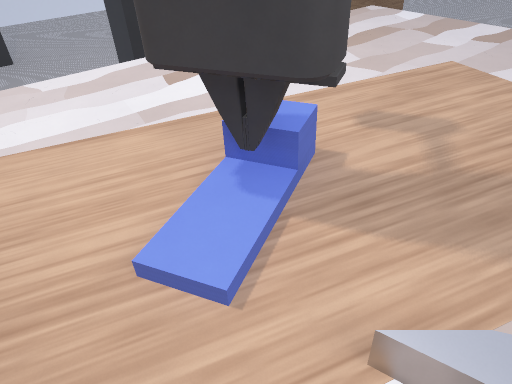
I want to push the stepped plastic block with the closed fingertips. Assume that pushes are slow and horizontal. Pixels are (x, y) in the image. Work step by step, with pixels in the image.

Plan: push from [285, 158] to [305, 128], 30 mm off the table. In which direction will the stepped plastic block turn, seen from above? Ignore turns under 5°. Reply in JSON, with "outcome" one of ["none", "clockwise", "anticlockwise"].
Center of mass: [255, 166]
Looking along the push, its line passes 24 mm right of the center of mass.
Pushing on the right turns it counterclockwise.
Answer: {"outcome": "anticlockwise"}
